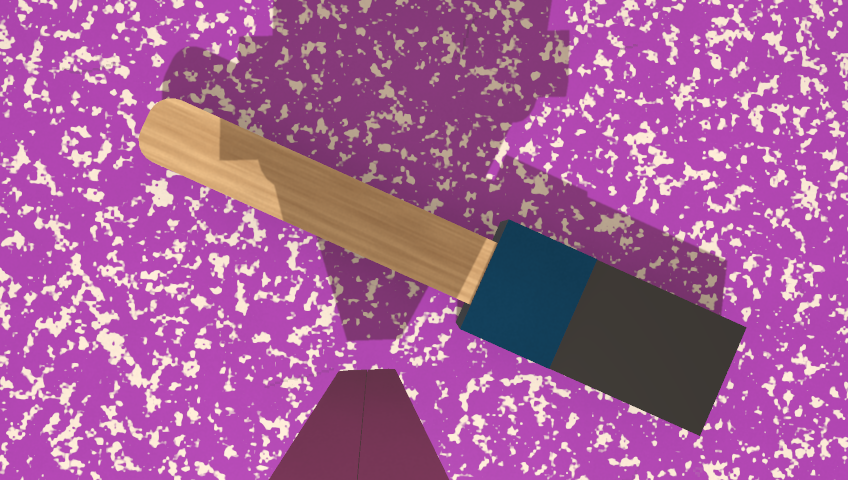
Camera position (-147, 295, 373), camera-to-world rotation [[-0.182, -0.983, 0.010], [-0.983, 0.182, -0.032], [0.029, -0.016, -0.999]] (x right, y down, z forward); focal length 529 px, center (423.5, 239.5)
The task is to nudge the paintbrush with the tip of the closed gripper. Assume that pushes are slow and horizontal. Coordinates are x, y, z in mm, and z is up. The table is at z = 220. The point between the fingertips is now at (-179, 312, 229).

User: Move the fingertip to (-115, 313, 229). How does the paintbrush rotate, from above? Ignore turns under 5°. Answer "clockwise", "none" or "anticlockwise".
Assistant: clockwise

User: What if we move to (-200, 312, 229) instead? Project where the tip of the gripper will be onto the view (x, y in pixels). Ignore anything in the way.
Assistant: (382, 454)
